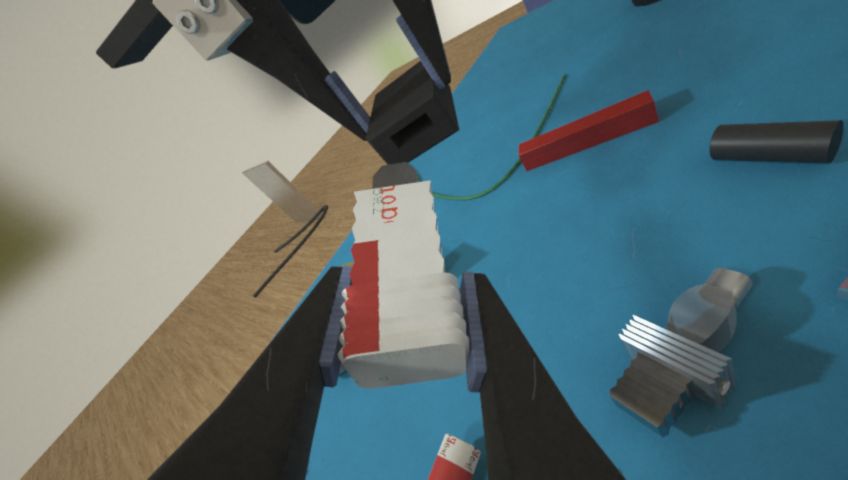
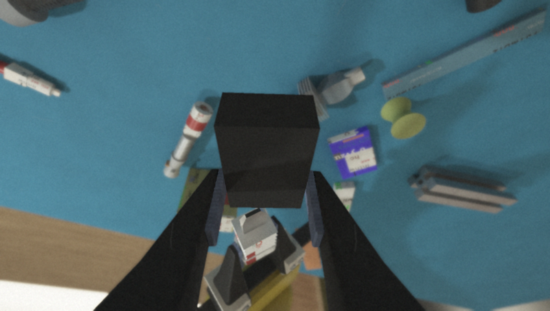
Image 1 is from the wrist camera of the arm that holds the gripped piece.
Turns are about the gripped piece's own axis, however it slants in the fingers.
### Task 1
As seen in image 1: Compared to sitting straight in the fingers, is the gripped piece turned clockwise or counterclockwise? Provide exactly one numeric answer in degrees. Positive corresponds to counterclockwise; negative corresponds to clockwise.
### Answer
+9.8

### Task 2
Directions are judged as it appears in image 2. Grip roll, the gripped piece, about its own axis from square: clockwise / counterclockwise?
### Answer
clockwise
